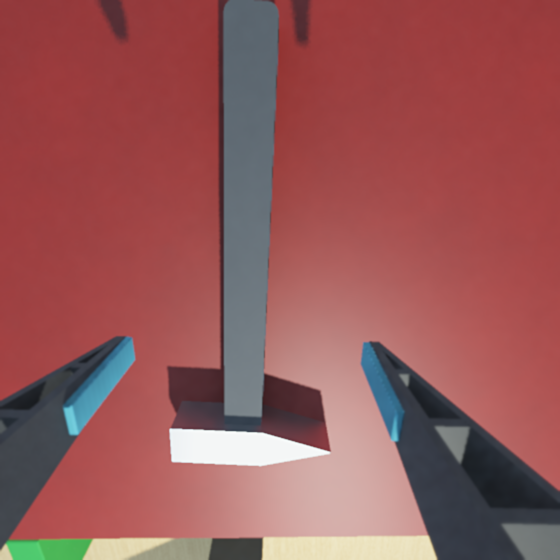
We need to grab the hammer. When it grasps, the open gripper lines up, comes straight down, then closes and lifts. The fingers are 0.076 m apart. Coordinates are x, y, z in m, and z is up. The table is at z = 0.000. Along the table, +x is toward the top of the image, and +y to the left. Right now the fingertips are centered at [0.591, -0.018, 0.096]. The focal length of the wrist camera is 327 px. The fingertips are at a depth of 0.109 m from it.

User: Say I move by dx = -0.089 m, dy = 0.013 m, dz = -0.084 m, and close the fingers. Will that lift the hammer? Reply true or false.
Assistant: true

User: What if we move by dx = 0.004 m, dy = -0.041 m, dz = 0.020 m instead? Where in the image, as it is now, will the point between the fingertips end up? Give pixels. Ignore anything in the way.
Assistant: [390, 377]

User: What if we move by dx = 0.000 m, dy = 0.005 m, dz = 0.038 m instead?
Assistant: [210, 440]

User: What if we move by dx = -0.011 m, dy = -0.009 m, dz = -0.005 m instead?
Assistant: [273, 369]

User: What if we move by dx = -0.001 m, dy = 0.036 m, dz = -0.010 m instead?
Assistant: [151, 337]

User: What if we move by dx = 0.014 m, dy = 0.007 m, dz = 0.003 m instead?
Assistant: [222, 315]

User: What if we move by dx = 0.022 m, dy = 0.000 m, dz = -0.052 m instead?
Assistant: [257, 249]

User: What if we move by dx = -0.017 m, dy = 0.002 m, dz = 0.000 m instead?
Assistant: [243, 392]

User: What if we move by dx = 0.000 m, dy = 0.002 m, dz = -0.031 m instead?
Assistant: [250, 312]
